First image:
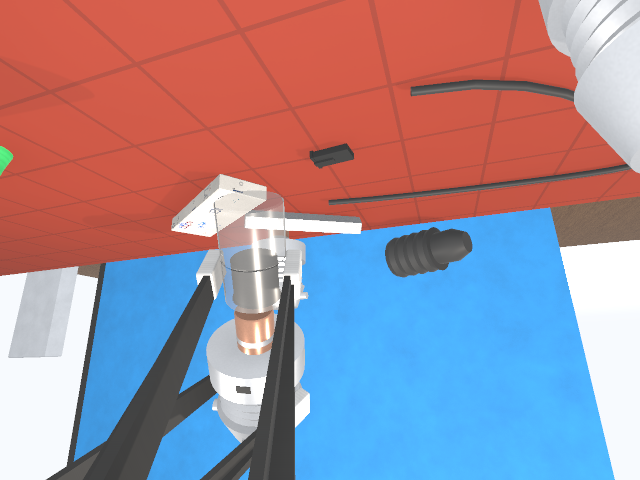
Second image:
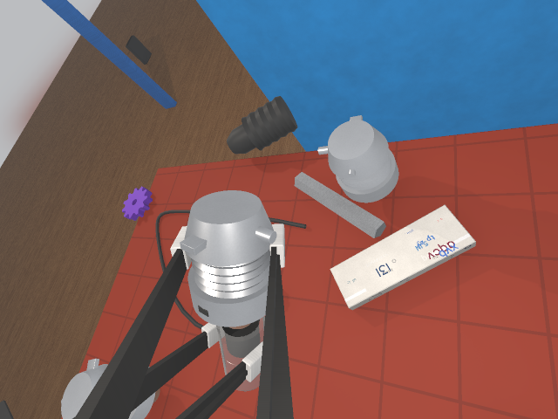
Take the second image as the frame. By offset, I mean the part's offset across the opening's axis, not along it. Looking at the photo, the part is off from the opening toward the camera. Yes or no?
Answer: Yes

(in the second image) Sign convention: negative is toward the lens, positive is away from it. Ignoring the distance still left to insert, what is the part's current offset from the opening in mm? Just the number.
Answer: -2.7

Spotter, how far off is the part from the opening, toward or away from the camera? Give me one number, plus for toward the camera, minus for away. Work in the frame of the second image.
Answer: +2.7 mm
